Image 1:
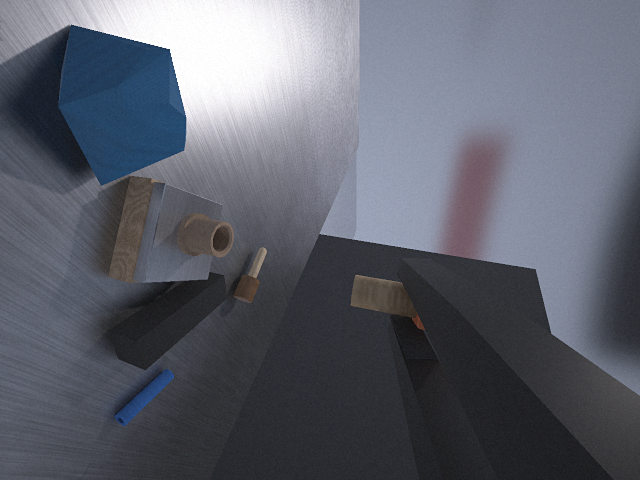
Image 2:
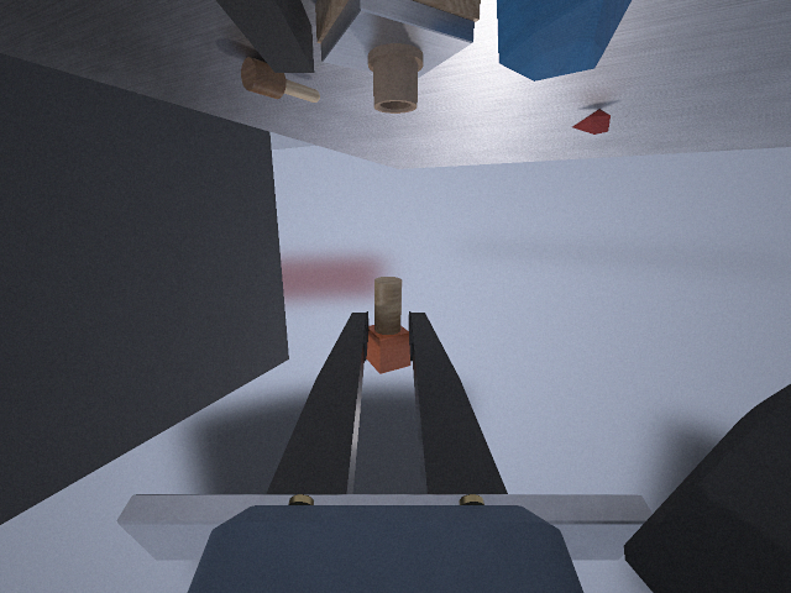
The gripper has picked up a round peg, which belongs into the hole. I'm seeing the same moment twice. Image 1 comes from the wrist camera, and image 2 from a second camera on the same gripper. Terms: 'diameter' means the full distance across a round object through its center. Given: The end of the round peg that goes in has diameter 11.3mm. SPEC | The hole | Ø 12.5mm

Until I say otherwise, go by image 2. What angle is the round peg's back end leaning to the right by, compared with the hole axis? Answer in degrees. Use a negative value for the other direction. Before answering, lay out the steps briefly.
Leading end at [388, 280]
30 mm back along its center line: [387, 345]
If it were straight, that would be at [388, 348]
The difference has a component of 0.7 px to the left
At about 2.3 px/mm, that's 0.7 / 2.3 = 0.3 mm
Its back end leans asin(0.3 / 30) = 1° that way, so its leading end points to the right
Final answer: -1

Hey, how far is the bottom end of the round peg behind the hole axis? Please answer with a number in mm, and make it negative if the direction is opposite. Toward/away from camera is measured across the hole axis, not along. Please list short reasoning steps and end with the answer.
Image 2: leading end at [388, 280], hole at [395, 107]
Image 1: leading end at [353, 290], hole at [223, 239]
Let g be the gap along the axis, d the offset away from image 2's camera, and s the offset to the right in image 2
s ≈ -2.8 mm
In image 2 it looks 61.2 mm out along the axis: 0.96 g + 0.27 d = 61.2
In image 1 it looks 9.2 mm across the axis (down is positive): -0.48 d - 0.88 s = 9.2
Solving: g = 67.7 mm, d = -14.0 mm
Final answer: -14.0

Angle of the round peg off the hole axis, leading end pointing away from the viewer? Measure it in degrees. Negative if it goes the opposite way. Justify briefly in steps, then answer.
Leading end at [388, 280]
30 mm back along its center line: [387, 345]
If it were straight, that would be at [388, 348]
The difference has a component of 2.3 px away from the viewer
At about 0.91 px/mm, that's 2.3 / 0.91 = 2.5 mm
Its back end leans asin(2.5 / 30) = 5° that way, so its leading end points toward the viewer
Final answer: -5
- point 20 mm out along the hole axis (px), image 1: [259, 246]
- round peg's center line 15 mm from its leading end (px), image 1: [395, 297]
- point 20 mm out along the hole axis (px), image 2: [395, 161]
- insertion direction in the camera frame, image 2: [0.00, -0.97, -0.25]
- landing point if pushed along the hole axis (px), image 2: [387, 95]
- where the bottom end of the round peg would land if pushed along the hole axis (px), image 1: [203, 257]
